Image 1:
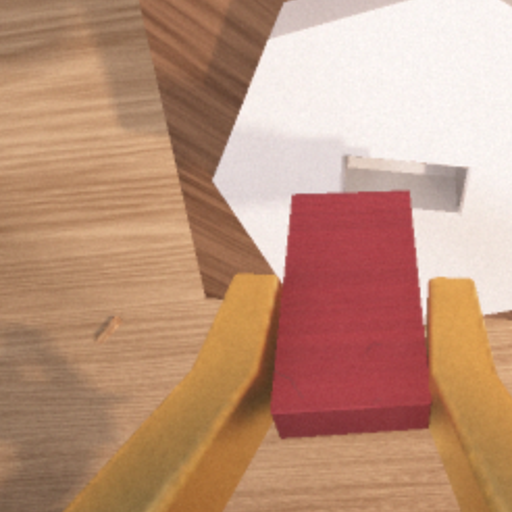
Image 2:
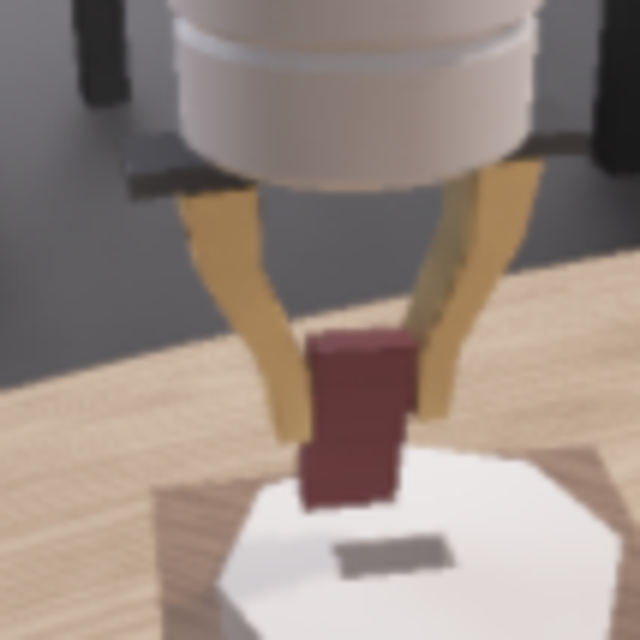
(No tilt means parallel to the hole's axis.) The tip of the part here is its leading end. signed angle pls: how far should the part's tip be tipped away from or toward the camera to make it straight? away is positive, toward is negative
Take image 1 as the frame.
+3.1°
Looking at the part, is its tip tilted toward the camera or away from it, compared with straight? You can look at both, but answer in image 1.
toward
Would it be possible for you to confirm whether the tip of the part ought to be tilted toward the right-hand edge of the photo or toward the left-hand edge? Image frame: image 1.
It ought to be tilted toward the right-hand edge.
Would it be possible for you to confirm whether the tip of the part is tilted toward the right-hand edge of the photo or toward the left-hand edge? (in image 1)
It is tilted toward the left-hand edge.
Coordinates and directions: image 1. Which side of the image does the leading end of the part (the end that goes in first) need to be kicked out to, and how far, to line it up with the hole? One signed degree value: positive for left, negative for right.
-4.8°
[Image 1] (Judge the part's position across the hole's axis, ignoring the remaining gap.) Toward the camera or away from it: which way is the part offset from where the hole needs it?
Toward
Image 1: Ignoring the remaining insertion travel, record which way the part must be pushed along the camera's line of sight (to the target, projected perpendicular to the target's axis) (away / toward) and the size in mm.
Away, 5.8 mm
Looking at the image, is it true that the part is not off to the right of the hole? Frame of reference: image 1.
Yes
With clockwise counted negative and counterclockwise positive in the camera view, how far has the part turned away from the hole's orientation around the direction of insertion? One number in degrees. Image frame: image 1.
+5.3°
